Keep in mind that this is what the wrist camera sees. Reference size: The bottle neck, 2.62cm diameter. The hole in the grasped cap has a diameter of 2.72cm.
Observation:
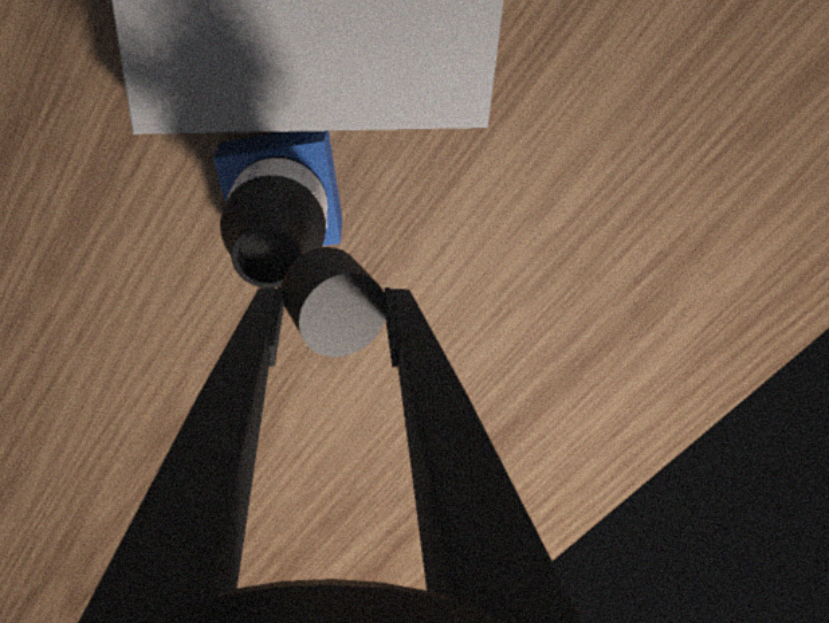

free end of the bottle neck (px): (266, 258)
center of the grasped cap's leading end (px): (321, 286)
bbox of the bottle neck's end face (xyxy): [232, 227, 299, 287]
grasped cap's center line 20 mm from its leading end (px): (341, 312)
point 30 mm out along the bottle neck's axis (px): (256, 299)
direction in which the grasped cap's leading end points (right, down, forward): [-0.33, -0.40, 0.86]
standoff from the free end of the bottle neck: 13.8 mm
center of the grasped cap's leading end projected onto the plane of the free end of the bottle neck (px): (322, 268)
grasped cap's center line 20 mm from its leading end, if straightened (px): (320, 317)
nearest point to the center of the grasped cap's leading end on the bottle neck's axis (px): (261, 276)
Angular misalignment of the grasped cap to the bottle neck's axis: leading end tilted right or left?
left
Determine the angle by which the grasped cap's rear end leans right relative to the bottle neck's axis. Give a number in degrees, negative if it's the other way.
19
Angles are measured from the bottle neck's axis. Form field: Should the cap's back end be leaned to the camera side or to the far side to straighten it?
The back end should be leaned 6° to the far side.
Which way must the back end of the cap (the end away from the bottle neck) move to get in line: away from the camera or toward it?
Away from the camera
